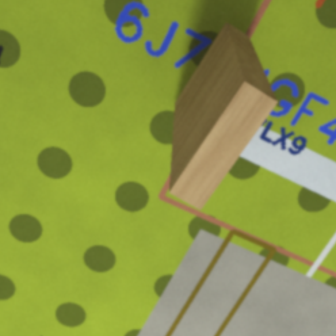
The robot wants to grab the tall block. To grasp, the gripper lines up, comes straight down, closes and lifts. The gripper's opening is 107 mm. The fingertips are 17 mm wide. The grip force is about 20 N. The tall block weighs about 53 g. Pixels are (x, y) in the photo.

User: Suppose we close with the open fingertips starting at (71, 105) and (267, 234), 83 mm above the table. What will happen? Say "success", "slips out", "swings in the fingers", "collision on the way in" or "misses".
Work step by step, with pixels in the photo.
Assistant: Way in: clear.
The fingers overlap it by 32 mm from their tips.
Width at the pads: 14 mm
Once gripped, the pads press on it head-on.
Weight: about 53 g
Center of mass: (215, 102), 25 mm horizontally from the middle of where it's gripped
The pads can hold that.
Answer: success
